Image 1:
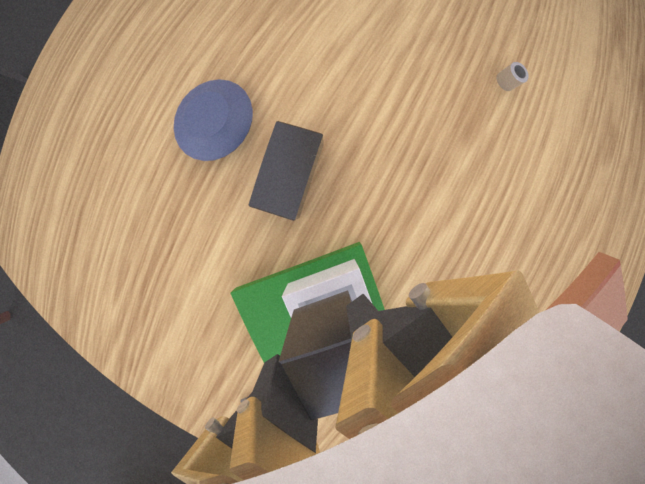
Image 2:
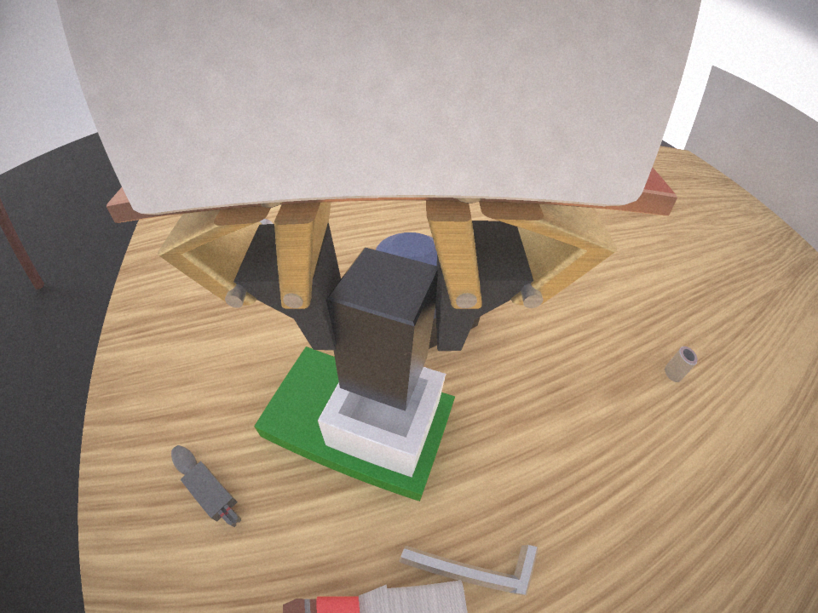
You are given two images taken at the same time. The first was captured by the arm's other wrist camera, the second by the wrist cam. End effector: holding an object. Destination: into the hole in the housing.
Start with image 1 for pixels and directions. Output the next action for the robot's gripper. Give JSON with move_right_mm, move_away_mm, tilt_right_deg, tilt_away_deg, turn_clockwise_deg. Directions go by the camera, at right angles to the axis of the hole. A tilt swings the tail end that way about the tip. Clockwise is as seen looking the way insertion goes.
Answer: {"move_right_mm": 1.8, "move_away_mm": 2.2, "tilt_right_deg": 0, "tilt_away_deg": 0, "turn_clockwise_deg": 0}
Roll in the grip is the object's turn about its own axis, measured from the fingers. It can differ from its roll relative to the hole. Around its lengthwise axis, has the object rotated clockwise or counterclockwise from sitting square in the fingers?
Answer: Clockwise
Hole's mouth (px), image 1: [334, 319]
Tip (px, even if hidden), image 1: [330, 324]
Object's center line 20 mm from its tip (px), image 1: [331, 346]
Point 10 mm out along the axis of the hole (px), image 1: [335, 328]
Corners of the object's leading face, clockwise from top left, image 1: [295, 309], [346, 291], [364, 337], [315, 353]
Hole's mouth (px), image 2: [384, 396]
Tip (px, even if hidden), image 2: [384, 373]
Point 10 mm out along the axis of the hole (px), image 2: [384, 381]
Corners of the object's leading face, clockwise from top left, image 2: [368, 341], [424, 359], [404, 409], [342, 388]
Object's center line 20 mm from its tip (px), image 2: [385, 336]
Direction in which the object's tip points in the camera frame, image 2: [-0.07, 0.71, 0.70]
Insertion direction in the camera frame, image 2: [-0.07, 0.71, 0.70]
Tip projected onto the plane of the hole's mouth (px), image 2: [384, 389]
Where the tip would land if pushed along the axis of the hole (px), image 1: [330, 314]
